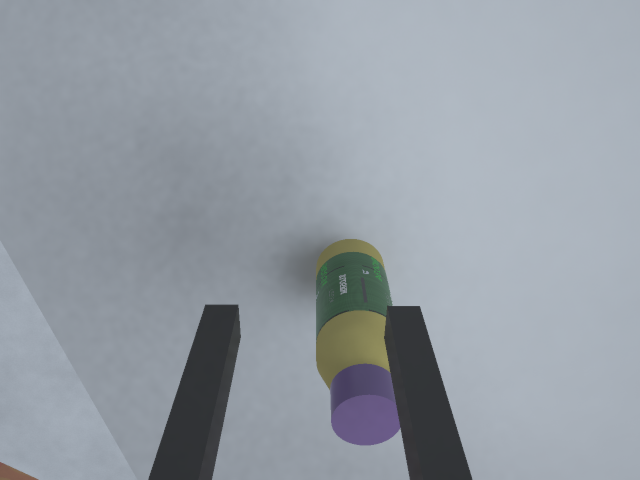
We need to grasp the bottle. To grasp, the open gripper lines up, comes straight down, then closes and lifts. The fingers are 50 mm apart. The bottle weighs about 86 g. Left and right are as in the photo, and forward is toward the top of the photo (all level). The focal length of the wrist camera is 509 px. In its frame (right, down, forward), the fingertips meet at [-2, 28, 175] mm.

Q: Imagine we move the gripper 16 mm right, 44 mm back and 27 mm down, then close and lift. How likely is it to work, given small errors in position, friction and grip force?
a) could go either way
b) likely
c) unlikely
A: b
